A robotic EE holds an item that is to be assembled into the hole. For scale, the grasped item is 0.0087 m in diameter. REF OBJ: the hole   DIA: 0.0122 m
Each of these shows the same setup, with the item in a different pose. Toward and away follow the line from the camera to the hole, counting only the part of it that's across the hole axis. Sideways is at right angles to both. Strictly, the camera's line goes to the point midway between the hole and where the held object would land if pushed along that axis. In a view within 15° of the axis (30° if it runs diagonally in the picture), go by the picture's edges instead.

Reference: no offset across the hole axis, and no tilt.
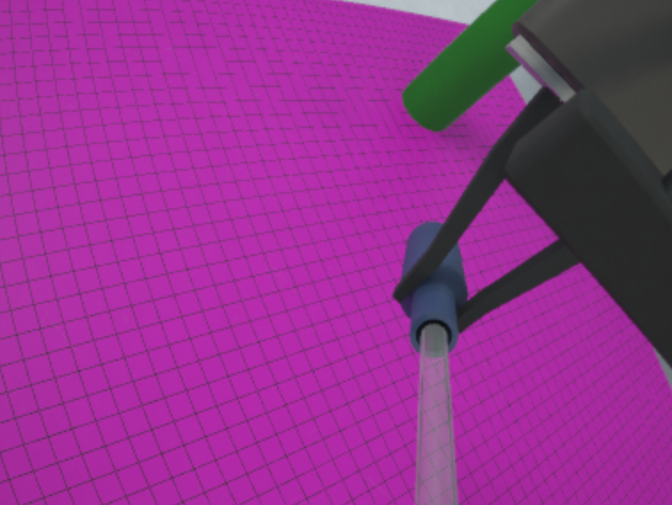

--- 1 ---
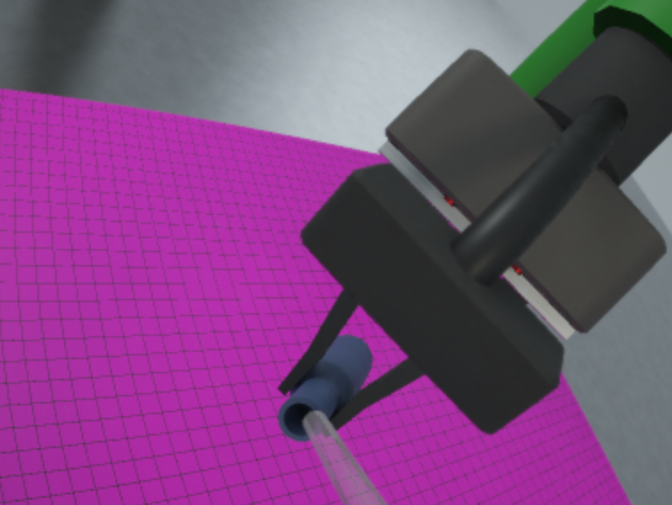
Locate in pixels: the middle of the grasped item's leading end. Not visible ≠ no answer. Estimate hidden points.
(315, 423)

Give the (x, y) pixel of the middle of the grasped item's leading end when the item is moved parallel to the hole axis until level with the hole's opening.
(317, 420)

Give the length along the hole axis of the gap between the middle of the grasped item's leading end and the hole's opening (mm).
2.8

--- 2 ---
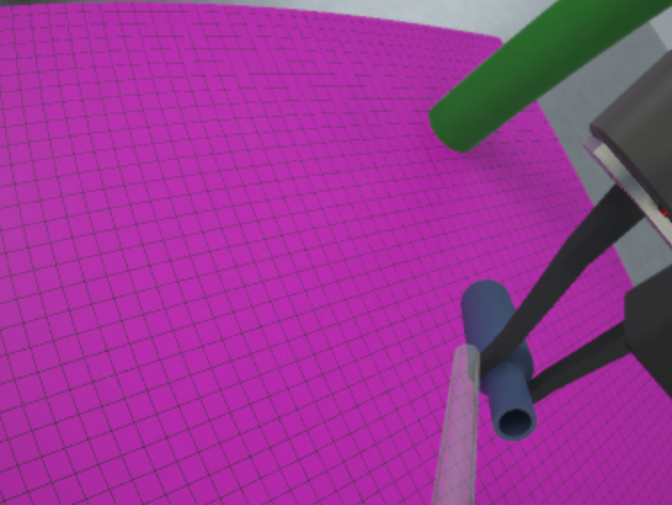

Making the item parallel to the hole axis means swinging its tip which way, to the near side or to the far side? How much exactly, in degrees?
7° to the near side

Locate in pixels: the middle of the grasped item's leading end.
(467, 356)

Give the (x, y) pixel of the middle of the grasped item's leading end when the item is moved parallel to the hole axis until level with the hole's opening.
(466, 353)

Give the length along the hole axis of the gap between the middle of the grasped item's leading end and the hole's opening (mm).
1.8

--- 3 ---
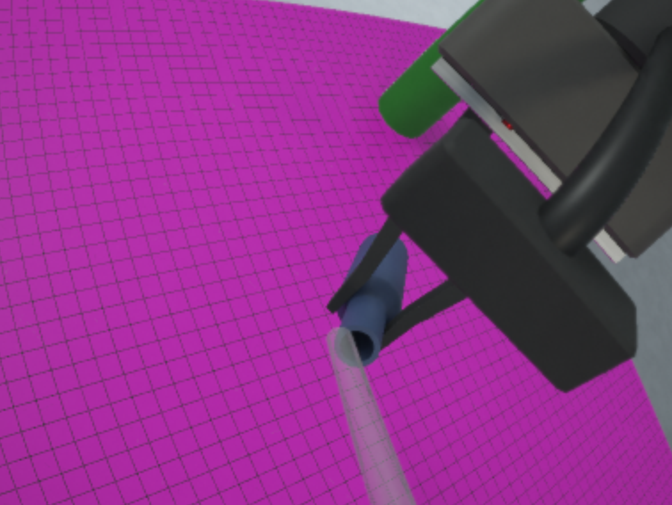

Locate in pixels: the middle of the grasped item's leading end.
(339, 339)

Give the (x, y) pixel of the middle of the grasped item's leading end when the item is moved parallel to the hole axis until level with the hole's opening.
(344, 326)

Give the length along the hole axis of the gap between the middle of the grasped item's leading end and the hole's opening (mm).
11.3

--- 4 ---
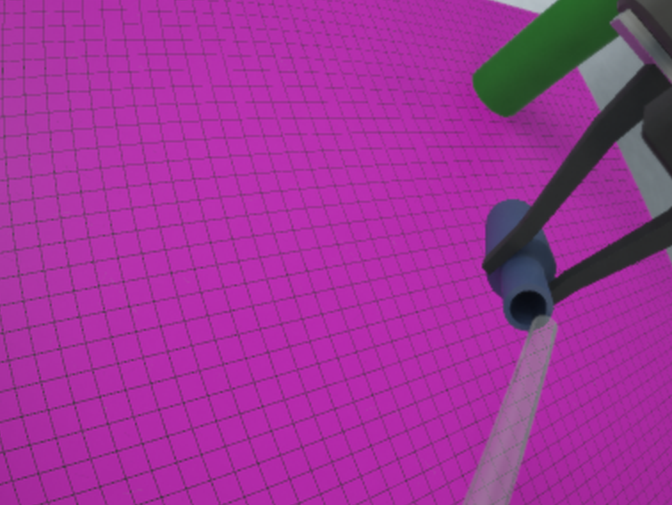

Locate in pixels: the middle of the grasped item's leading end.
(544, 327)

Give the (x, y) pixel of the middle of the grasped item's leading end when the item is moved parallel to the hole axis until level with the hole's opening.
(544, 326)

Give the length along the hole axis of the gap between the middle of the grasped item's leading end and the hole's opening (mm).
1.1

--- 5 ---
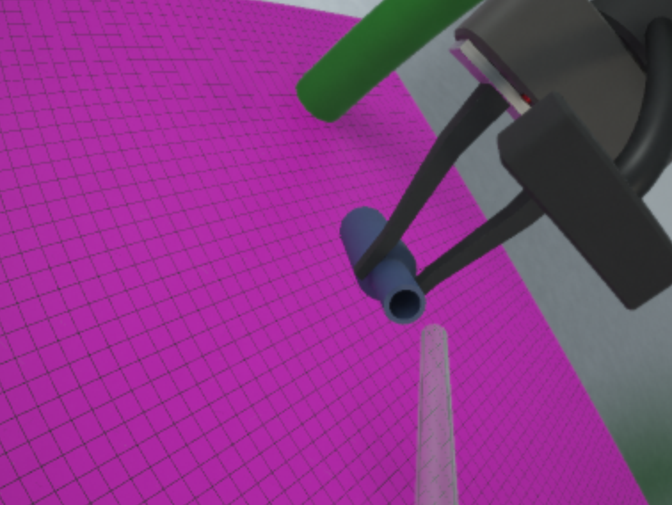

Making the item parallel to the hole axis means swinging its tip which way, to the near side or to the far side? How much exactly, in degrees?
8° to the near side

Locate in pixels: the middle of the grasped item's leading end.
(433, 336)

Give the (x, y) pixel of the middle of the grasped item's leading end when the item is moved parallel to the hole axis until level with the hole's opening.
(414, 304)

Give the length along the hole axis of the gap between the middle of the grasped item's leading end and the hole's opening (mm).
29.7

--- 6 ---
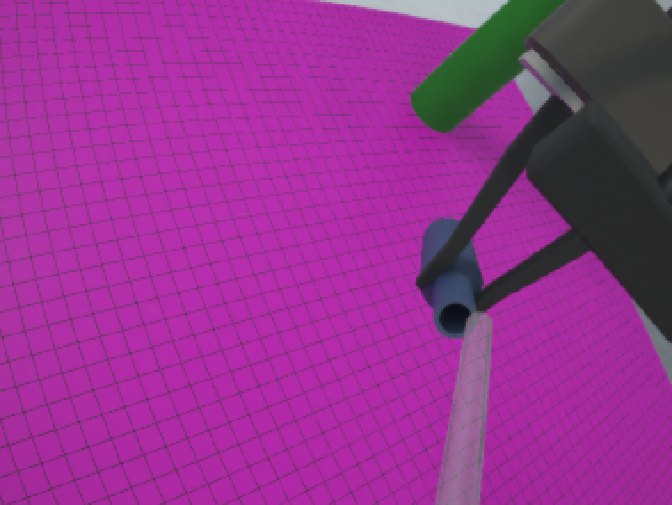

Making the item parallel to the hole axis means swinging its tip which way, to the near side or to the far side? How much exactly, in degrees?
1° to the far side

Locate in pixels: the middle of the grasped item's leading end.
(479, 323)

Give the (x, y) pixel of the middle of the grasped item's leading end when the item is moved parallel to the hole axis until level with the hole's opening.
(474, 300)

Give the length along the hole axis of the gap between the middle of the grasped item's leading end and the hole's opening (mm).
23.1

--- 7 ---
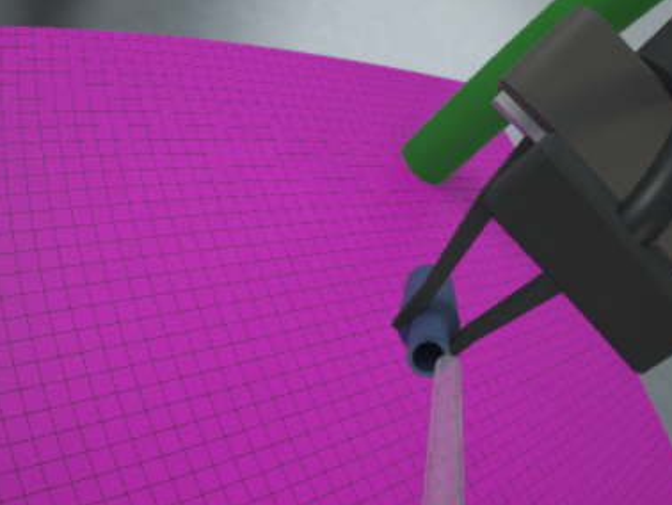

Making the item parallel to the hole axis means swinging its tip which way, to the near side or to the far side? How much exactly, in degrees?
0°

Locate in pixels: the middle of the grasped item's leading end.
(447, 366)

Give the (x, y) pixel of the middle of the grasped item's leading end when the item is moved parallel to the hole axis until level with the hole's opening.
(446, 349)

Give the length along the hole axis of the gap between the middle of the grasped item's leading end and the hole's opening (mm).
18.9
